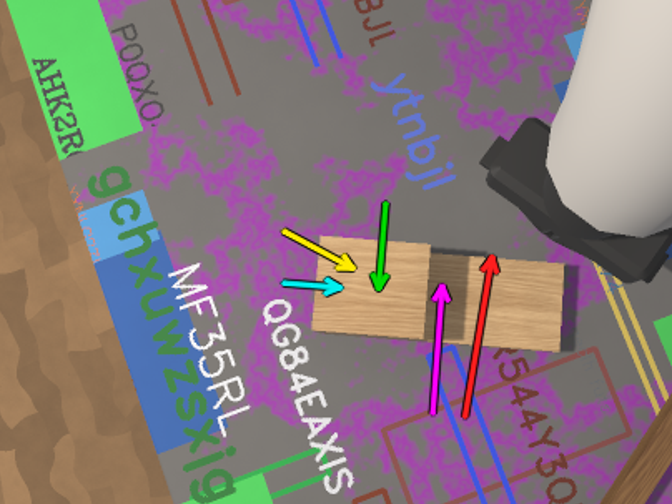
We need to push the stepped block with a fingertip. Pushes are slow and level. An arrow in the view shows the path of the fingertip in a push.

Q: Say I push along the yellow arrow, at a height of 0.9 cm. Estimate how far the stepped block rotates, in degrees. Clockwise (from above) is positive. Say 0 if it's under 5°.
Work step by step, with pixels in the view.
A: The push goes from [284, 231] to [352, 268].
In the view, it goes mostly right.
The center of mass is at [409, 294].
The push's line passes through the center of mass.
Pushing right, through the center of mass, slides it with almost no turn.
Answer: 0
